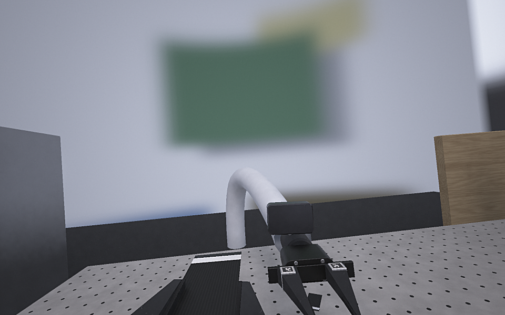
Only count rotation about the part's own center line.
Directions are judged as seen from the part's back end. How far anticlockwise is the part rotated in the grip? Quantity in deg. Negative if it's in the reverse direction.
7
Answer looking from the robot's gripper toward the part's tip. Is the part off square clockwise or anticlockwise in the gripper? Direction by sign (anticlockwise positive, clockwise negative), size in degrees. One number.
7
